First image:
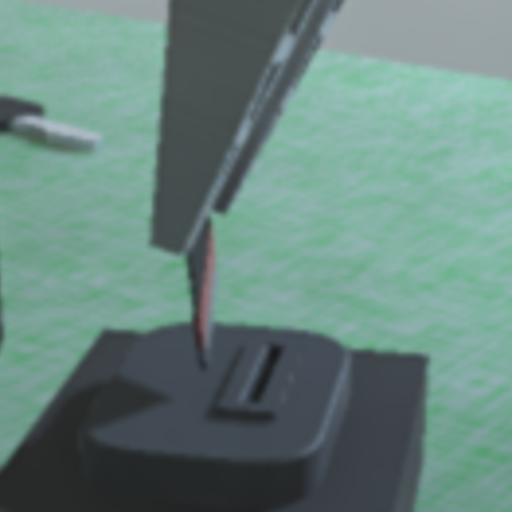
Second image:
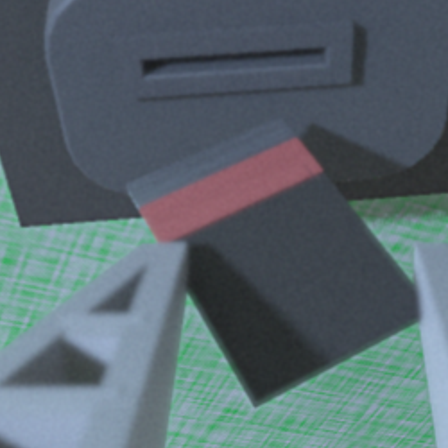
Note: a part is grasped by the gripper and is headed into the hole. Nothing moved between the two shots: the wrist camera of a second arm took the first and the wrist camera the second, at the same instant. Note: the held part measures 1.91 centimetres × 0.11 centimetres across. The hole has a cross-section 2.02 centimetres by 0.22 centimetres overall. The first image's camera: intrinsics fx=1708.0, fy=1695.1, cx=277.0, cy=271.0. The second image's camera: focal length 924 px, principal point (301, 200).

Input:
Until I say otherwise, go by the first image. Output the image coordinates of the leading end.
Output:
(209, 322)
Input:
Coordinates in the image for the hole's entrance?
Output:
(263, 372)
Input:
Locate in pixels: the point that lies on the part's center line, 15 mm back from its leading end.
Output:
(198, 240)
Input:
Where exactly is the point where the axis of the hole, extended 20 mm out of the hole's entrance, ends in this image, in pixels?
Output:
(265, 233)
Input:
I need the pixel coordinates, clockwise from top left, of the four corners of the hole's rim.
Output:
(267, 344), (283, 345), (257, 402), (241, 400)
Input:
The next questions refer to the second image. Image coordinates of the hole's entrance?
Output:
(236, 63)
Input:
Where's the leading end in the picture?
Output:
(205, 153)
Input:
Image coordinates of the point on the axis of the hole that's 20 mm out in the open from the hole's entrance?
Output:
(249, 188)
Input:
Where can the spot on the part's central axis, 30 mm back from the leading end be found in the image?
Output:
(340, 348)
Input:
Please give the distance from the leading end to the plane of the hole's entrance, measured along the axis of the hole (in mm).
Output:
5.0 mm
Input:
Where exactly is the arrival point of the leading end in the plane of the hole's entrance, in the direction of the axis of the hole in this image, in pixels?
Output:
(203, 124)
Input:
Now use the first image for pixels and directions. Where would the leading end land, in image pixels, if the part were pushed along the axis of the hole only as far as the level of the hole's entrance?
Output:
(209, 355)
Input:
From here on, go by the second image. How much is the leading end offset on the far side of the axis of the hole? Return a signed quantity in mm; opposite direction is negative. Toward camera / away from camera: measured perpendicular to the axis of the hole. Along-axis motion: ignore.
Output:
8.4
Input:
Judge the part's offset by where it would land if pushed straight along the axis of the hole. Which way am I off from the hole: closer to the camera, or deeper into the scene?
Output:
Deeper into the scene.
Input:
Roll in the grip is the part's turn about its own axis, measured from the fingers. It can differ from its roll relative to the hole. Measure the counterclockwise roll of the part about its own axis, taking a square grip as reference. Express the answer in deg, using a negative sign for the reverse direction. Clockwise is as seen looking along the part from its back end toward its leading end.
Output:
5
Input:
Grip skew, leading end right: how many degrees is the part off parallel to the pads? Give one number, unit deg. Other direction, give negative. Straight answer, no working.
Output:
-29
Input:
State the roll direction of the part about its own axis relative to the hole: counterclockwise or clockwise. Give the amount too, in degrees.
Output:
counterclockwise, 6°
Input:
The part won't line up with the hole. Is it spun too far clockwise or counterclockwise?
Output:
It's spun 6° too far counterclockwise.
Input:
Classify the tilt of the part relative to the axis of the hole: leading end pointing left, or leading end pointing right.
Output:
left
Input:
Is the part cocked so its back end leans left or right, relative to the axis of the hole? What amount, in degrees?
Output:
right, 22°
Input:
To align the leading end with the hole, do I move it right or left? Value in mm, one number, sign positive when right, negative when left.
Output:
4.2
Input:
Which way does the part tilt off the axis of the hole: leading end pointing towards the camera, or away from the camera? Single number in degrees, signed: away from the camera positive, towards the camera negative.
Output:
-1
